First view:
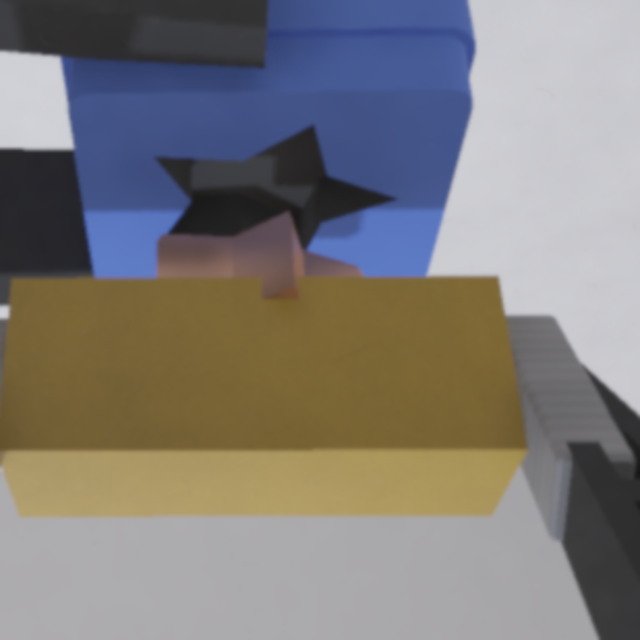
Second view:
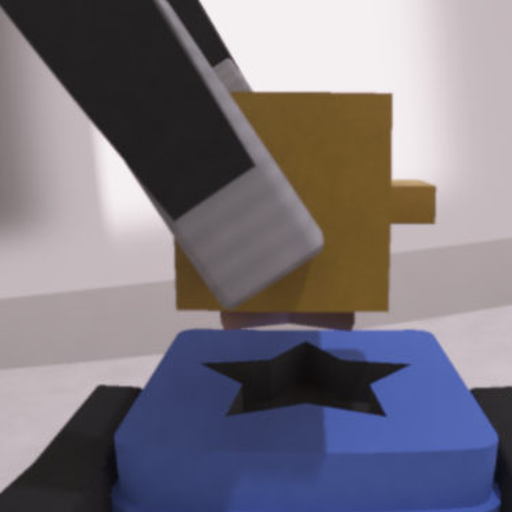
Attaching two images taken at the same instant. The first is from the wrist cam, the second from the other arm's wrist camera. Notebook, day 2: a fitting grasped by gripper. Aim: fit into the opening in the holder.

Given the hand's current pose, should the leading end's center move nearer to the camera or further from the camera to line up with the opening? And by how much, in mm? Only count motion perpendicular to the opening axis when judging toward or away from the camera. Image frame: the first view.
2.5 mm further
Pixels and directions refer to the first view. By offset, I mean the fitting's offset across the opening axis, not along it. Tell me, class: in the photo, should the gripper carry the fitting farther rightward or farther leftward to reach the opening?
It should carry it farther rightward.
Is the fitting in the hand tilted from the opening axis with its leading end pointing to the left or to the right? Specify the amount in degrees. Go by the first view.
0°
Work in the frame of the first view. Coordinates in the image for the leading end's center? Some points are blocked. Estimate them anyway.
(250, 266)
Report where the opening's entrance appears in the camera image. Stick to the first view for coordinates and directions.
(264, 200)
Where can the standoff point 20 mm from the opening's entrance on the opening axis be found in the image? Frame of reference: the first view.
(270, 332)
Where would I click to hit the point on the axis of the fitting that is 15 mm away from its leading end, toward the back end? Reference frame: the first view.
(253, 373)
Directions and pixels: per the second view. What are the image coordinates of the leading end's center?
(290, 308)
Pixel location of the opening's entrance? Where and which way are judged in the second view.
(306, 377)
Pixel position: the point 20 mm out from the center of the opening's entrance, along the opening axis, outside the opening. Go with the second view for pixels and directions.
(306, 249)
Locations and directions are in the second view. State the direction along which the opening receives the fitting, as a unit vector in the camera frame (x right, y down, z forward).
[-0.01, 0.99, 0.14]
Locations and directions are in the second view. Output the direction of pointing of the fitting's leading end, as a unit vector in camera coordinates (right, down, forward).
[-0.01, 0.99, 0.14]
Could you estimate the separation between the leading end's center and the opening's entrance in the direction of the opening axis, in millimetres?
11.7
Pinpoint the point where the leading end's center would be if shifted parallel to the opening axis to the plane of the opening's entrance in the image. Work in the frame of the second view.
(290, 383)
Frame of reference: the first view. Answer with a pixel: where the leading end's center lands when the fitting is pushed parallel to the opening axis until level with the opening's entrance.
(247, 191)
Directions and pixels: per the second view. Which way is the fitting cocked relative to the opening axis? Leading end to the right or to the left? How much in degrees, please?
0°
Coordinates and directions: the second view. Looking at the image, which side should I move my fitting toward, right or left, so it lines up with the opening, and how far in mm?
Right, 2.4 mm
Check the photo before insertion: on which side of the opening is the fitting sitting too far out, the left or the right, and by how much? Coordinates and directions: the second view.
The left, 2.4 mm
